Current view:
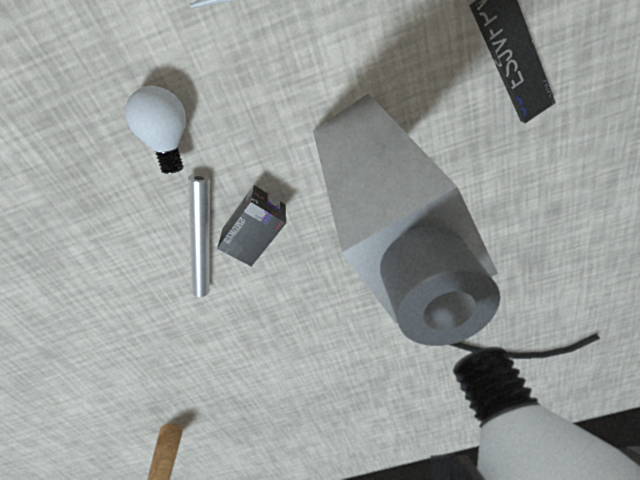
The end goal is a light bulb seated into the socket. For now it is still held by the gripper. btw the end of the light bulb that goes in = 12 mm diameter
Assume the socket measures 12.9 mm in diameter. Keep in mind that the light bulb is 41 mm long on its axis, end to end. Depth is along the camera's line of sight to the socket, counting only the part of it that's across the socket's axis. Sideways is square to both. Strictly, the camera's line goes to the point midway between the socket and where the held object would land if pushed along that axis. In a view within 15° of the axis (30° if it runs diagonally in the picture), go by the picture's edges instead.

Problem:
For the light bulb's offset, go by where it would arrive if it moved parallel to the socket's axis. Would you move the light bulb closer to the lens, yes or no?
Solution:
No
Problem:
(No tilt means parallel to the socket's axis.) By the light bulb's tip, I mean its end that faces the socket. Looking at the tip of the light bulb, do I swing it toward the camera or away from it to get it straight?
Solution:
Away
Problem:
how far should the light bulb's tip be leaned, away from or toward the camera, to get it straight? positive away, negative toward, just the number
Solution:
+13.8°
